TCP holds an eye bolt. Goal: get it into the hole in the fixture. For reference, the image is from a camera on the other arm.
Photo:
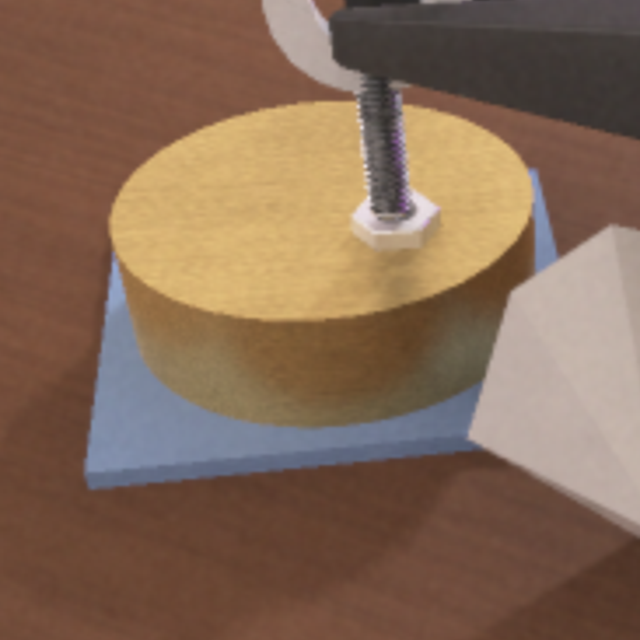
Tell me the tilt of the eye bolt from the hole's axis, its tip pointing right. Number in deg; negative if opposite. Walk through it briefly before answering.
Tip at [390, 207]
30 mm back along its center line: [374, 54]
If it were straight, that would be at [374, 53]
The difference has a component of 0.5 px left
At about 5.93 px/mm, that's 0.5 / 5.93 = 0.1 mm
Its upper end leans asin(0.1 / 30) = 0° that way
Final answer: 0
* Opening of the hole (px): [395, 210]
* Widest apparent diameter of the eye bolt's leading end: 42 px
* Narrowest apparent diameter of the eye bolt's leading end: 22 px
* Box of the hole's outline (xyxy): [372, 198, 417, 222]
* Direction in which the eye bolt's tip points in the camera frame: [0.01, 0.74, 0.67]
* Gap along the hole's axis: 2.2 mm
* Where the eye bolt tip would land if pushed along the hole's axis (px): [391, 218]
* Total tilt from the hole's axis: 1°
